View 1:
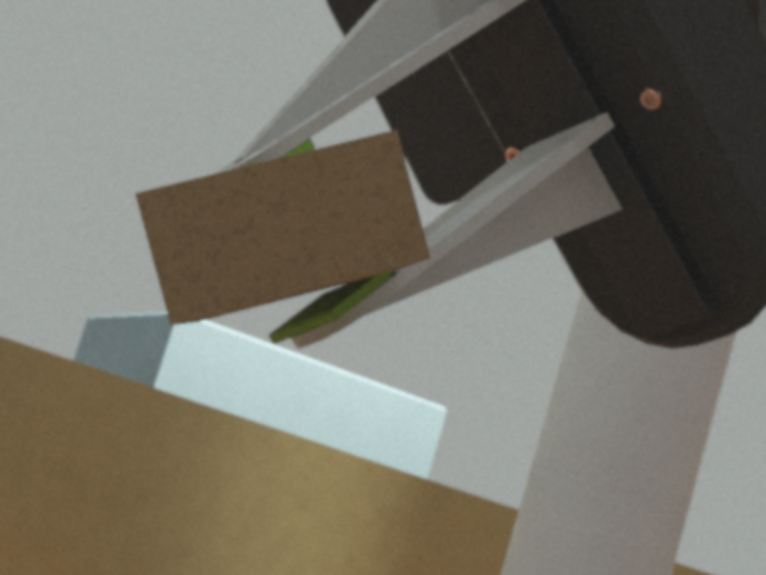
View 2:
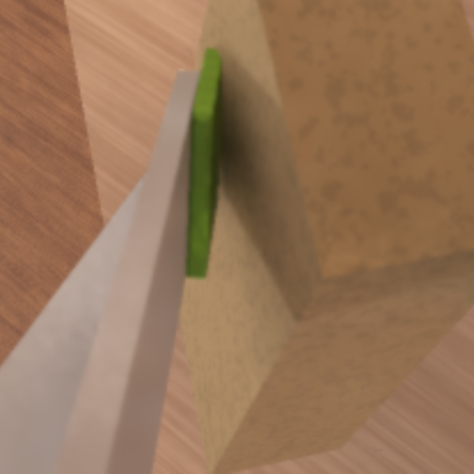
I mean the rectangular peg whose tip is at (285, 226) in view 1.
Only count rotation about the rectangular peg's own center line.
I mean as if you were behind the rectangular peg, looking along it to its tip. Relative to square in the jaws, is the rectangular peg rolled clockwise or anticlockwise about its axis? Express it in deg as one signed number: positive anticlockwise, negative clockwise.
16
